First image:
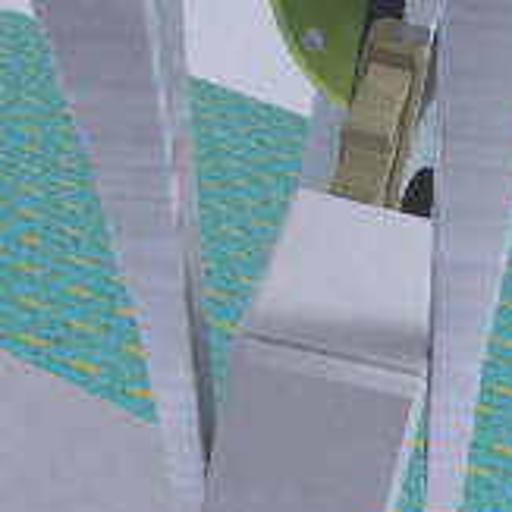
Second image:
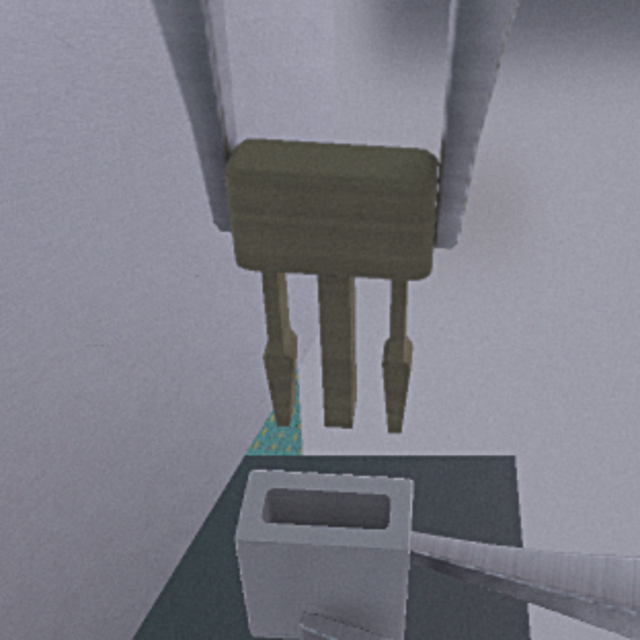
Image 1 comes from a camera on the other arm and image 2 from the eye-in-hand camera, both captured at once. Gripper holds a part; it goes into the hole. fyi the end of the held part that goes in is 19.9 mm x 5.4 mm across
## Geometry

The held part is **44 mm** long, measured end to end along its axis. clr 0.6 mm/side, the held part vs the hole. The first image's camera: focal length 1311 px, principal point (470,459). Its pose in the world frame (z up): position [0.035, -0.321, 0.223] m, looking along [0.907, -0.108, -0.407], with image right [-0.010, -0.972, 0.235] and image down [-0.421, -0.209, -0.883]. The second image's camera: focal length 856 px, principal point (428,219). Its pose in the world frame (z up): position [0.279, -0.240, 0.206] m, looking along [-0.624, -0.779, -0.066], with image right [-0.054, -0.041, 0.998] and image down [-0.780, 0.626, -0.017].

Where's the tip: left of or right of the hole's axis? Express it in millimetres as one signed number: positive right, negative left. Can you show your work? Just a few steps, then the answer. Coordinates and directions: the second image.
Tip at (341,415), hole at (327,508)
Gap along the axis ≈ 27.2 mm
Pushed straight in, it lands at (343,520)
Its miss has a component of 16.0 px right
Scale that way ≈ 6.09 px/mm
Offset = 16.0 / 6.09 = 2.6 mm
Answer: 2.6
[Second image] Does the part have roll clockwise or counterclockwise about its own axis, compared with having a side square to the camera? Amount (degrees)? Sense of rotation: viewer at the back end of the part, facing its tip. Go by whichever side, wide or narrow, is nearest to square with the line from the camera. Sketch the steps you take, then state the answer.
Across its tip, its midline runs from (279,411) to (402,419)
Square to the camera, that would run from (278,418) to (402,411)
So it's rolled about 9° clockwise
Answer: Clockwise, 9°
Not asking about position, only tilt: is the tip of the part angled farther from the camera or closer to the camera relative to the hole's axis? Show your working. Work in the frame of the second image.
If it were straight, the part would be seen about 38° from end-on
It's seen about 40° from end-on
Its back end leans 40 - 38 = 2° farther from the camera, so its tip points closer to the camera
Answer: Closer
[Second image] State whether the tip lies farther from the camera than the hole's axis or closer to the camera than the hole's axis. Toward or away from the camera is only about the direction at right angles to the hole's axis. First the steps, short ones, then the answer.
The second image: tip at (341,415), hole at (327,508)
The first image: tip at (350,209), hole at (338,341)
Let g be the gap along the axis, d the offset away from the second image's camera, and s the offset to the right in the second image
s ≈ 2.6 mm
In the second image it looks 12.6 mm out along the axis: 0.54 g + 0.84 d - 0.01 s = 12.6
In the first image it looks -2.0 mm across the axis (right is positive): 0.99 d + 0.13 s = -2.0
Solving: g = 27.1 mm, d = -2.4 mm
Answer: Closer
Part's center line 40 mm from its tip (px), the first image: (385,113)
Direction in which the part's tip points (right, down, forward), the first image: [-0.04, 0.50, -0.87]
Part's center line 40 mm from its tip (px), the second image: (334,188)
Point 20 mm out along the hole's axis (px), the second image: (323,433)
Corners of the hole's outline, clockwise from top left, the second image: (267,487), (391,494), (388,530), (260,522)
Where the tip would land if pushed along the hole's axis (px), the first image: (323,309)
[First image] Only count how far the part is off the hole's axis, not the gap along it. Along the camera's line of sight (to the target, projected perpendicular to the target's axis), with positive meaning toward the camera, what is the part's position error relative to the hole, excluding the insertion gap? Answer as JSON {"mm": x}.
{"mm": 2.9}
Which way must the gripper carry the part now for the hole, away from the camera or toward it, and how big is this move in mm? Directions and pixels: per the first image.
Away from the camera, 2.9 mm.
